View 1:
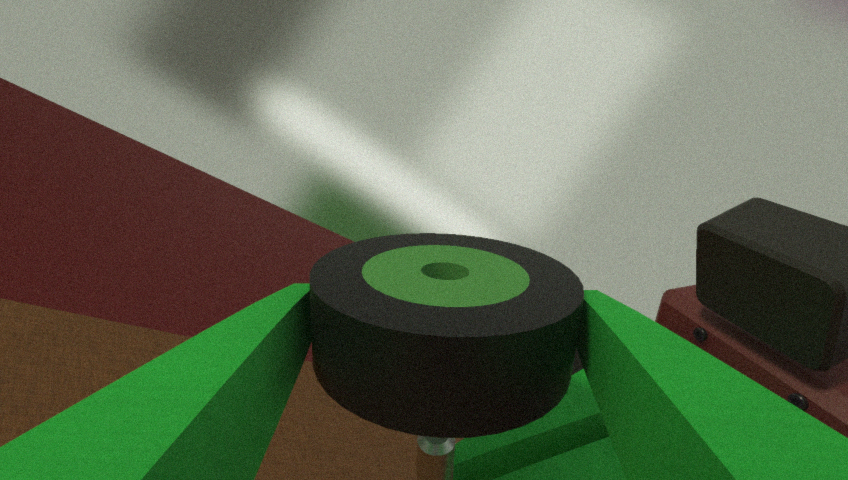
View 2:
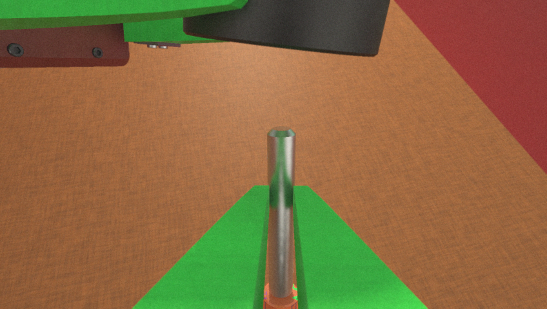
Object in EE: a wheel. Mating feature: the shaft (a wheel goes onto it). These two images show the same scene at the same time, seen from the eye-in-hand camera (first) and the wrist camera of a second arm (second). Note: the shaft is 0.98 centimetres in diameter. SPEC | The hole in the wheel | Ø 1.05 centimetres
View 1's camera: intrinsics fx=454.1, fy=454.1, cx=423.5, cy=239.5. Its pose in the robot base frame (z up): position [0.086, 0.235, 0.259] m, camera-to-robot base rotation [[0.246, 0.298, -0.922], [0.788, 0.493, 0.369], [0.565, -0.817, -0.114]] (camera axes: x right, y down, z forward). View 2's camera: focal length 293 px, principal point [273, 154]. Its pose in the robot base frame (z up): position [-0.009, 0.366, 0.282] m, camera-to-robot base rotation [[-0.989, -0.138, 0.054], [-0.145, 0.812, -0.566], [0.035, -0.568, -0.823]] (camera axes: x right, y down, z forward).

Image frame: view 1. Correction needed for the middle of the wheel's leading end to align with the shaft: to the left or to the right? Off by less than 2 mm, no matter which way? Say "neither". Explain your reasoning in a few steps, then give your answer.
Leading end at [440, 351], shaft at [436, 434]
Gap along the axis ≈ 26.2 mm
Pushed straight on, it lands at [436, 435]
Its miss has a component of 0.3 px to the right
Scale that way ≈ 3.97 px/mm
Offset = 0.3 / 3.97 = 0.1 mm
Answer: neither
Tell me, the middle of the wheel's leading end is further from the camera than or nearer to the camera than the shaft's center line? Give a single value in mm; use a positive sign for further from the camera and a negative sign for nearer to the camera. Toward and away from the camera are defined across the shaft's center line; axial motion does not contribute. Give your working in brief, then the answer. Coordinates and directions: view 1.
View 1: leading end at [440, 351], shaft at [436, 434]
View 2: leading end at [280, 44], shaft at [281, 128]
Let g be the gap along the axis, d the offset away from view 1's camera, and s the offset to the right in view 1
s ≈ 0.1 mm
In view 1 it looks 17.4 mm out along the axis: 0.67 g + 0.74 d = 17.4
In view 2 it looks 25.4 mm out along the axis: 0.97 g - 0.09 d - 0.22 s = 25.4
Solving: g = 26.2 mm, d = -0.2 mm
Answer: -0.2
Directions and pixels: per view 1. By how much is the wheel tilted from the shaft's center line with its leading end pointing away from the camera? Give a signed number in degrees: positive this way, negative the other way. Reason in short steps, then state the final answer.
If it were straight, the wheel would be seen about 52° from end-on
It's seen about 59° from end-on
Its tail end leans 59 - 52 = 7° further from the camera, so its leading end points nearer to the camera
Answer: -7
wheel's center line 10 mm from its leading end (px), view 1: [443, 312]
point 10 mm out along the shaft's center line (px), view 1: [437, 404]
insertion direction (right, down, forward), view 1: [-0.02, 0.91, 0.42]
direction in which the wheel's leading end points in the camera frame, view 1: [-0.04, 0.95, 0.30]
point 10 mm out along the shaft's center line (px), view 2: [281, 98]
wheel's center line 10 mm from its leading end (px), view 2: [284, 8]
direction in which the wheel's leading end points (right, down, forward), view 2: [-0.11, 0.92, 0.38]
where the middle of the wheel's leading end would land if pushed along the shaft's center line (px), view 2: [280, 128]
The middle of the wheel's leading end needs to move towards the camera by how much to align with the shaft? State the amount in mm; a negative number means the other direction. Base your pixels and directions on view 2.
+0.1
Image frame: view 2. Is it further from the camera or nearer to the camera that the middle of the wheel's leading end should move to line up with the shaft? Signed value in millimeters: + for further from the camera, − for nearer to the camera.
-0.1
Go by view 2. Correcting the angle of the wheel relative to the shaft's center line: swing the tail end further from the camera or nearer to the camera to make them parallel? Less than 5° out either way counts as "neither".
neither
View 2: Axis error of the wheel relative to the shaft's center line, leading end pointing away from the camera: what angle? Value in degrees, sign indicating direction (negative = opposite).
+3
